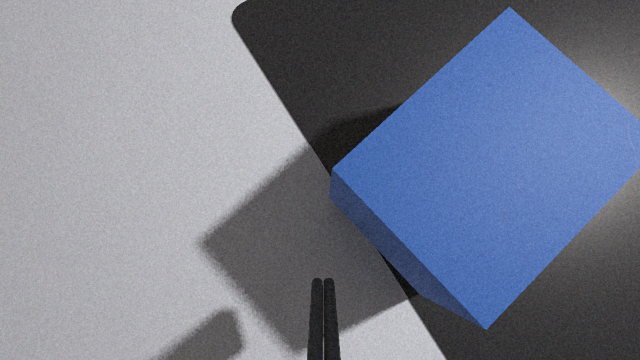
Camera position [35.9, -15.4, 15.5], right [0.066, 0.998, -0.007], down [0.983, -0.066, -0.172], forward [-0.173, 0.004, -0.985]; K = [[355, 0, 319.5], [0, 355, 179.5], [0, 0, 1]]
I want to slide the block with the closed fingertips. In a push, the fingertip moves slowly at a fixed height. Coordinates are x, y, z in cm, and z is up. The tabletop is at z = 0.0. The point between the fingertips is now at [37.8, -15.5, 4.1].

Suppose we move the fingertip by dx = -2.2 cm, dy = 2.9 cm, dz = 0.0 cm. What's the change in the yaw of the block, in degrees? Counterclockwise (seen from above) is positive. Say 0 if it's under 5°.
0

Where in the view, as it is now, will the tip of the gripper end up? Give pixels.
[408, 226]

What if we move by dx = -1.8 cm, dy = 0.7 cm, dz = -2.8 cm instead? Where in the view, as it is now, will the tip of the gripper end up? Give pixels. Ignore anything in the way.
[337, 242]

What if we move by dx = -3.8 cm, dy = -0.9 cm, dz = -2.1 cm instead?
[292, 193]
